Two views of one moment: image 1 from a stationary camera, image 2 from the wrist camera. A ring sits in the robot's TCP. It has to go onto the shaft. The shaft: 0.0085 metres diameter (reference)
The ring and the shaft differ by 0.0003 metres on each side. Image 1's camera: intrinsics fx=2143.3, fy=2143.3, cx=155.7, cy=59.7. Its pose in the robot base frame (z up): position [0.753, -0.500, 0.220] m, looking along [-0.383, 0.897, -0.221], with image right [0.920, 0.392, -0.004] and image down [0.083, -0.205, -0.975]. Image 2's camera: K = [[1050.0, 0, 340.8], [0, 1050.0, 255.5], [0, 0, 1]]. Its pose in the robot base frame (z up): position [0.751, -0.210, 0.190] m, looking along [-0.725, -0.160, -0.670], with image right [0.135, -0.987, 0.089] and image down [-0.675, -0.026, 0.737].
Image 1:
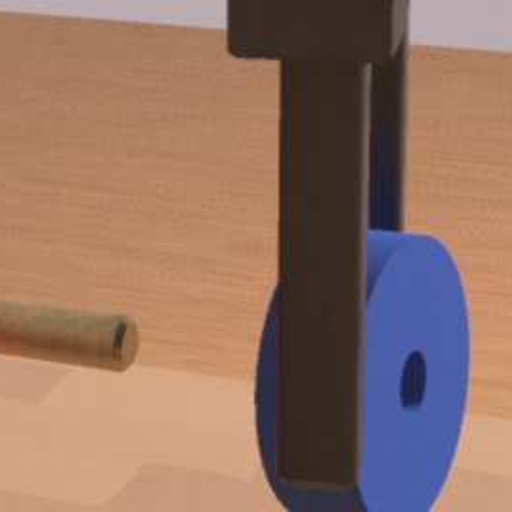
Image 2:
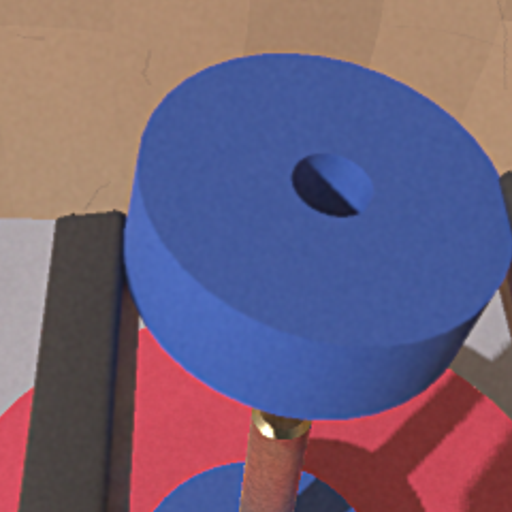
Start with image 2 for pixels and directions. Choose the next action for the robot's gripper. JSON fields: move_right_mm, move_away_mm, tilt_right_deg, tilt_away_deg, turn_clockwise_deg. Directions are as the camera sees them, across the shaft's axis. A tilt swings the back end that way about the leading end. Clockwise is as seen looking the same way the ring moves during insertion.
{"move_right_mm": 0.6, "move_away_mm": 0.1, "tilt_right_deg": -8, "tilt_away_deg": 3, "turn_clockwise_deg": 0}

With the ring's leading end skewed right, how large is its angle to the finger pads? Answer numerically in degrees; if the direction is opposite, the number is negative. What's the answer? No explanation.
-18
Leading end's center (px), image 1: [320, 371]
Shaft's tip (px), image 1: [130, 344]
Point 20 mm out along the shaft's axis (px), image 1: [257, 363]
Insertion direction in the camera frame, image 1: [-0.92, -0.08, 0.38]
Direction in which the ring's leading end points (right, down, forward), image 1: [-0.86, -0.04, 0.50]
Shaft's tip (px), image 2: [283, 409]
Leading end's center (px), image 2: [301, 266]
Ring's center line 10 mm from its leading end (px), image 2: [322, 211]
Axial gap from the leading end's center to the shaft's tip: 29.4 mm
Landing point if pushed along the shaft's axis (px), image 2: [278, 409]
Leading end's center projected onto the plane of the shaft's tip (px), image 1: [132, 343]

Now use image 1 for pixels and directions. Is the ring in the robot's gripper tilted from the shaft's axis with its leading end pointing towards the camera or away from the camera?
Away
